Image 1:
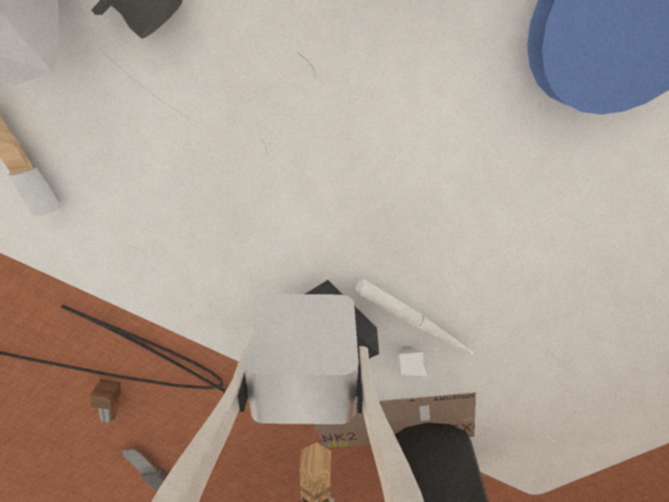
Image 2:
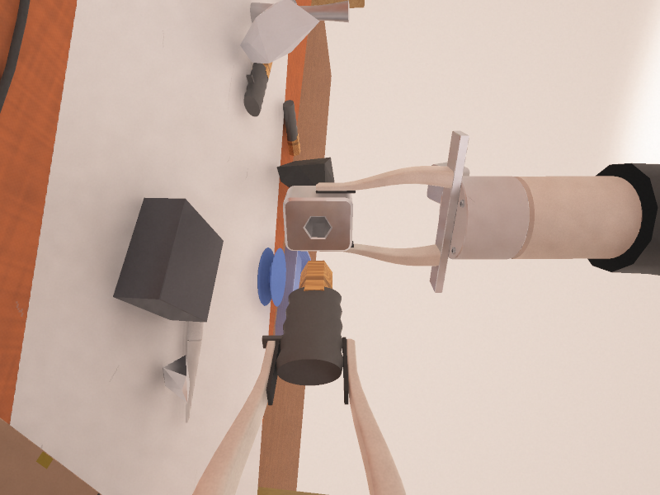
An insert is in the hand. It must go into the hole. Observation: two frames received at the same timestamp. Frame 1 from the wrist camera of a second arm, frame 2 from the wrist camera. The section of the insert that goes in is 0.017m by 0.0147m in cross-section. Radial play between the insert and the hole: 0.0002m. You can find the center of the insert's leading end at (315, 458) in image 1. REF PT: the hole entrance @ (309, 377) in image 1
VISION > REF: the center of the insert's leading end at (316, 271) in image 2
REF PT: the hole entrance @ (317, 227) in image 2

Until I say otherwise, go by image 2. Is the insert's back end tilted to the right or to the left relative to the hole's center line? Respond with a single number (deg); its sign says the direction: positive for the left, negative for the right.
0
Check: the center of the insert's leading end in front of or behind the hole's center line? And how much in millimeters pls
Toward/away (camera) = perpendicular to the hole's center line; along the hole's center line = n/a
Behind, 2.0 mm
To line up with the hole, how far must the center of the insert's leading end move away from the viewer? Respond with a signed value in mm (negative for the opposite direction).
-2.0
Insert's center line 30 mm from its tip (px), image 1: (316, 493)
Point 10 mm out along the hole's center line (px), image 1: (309, 394)
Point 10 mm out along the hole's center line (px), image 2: (317, 234)
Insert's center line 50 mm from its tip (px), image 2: (312, 334)
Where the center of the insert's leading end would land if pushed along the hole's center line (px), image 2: (319, 230)
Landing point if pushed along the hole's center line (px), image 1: (314, 380)
